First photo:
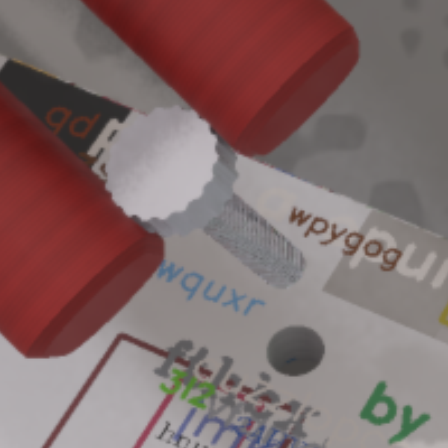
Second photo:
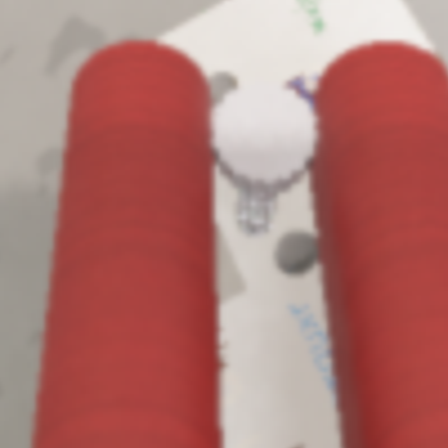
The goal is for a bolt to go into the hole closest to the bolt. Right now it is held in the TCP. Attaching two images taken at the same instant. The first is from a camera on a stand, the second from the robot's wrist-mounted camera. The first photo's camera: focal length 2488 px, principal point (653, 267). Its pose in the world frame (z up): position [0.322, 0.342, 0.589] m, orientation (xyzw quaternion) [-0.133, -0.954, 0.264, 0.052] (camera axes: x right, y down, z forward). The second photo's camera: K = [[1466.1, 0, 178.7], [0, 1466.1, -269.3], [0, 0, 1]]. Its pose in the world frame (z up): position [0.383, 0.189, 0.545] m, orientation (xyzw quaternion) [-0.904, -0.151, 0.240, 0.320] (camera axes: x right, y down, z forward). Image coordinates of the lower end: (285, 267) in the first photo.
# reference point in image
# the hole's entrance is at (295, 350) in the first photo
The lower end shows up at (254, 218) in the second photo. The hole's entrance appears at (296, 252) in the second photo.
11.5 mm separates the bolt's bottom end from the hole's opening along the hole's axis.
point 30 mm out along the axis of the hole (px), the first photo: (259, 162)
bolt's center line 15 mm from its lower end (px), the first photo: (205, 200)
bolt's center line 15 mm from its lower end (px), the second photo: (260, 162)
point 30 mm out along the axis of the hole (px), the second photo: (205, 121)
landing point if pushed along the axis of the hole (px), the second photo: (286, 264)
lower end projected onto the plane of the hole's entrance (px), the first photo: (297, 335)

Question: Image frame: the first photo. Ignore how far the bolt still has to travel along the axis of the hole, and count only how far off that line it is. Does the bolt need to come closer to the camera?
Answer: Yes.

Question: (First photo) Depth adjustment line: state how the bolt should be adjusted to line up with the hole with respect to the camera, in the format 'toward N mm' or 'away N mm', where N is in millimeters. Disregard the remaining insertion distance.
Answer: toward 1.5 mm

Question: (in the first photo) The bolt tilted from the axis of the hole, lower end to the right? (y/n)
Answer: yes

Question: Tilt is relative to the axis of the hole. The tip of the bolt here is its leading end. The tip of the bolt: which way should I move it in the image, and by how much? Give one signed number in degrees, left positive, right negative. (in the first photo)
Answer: 20°

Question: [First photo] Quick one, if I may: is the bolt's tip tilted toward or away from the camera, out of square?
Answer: Away

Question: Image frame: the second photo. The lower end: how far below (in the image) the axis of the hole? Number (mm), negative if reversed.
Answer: 1.1

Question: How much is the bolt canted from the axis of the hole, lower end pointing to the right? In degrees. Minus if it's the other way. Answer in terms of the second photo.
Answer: -20

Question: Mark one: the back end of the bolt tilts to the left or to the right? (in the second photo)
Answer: right
